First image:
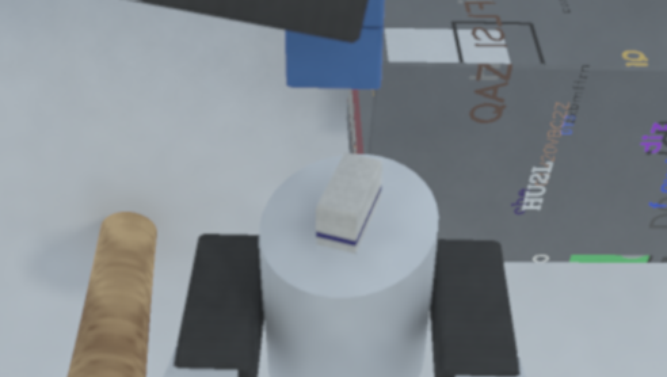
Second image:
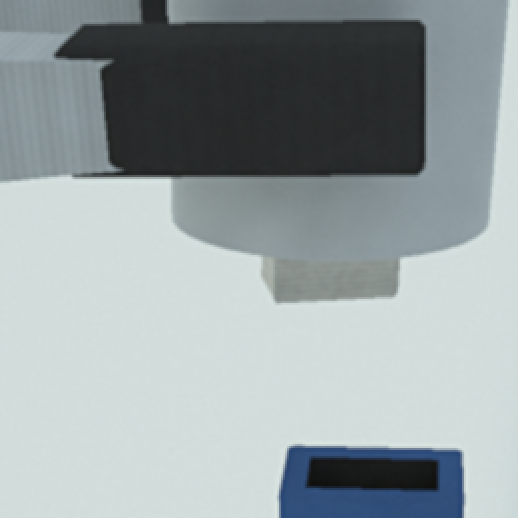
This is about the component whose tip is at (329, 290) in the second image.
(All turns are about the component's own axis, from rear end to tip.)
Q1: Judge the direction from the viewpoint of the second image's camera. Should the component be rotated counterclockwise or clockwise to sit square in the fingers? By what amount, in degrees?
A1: clockwise, 17 deg
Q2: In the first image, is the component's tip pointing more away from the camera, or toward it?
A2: toward
